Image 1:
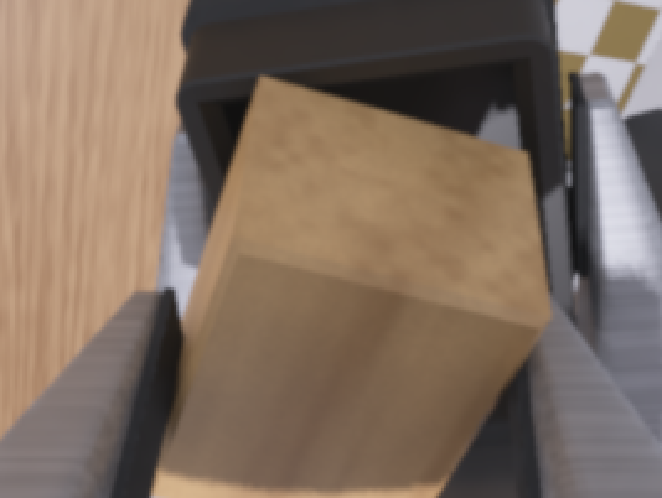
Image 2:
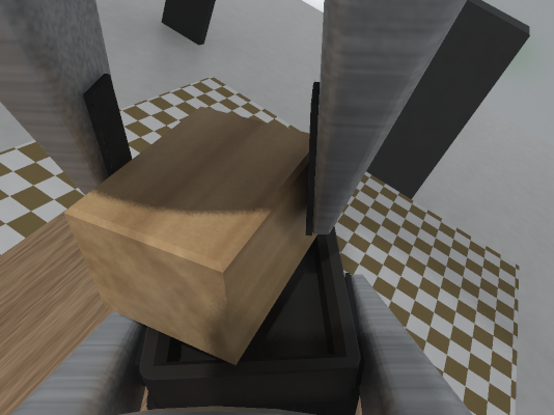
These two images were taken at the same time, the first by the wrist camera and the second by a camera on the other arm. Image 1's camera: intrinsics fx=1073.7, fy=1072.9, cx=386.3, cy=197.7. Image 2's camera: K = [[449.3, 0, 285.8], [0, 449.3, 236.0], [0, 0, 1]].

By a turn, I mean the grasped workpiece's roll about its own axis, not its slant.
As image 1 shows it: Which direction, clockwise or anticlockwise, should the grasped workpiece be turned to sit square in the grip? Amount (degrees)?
20° anticlockwise
